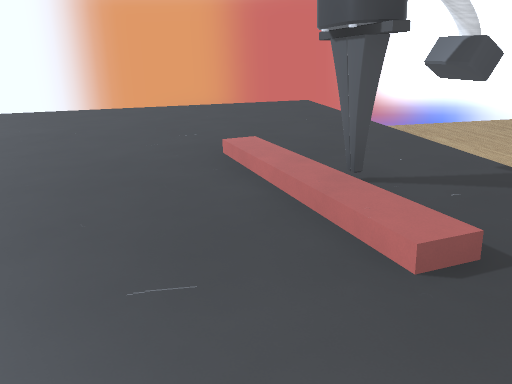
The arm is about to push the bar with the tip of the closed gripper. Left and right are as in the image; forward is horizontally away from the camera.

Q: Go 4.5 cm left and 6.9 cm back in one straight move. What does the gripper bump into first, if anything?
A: The bar
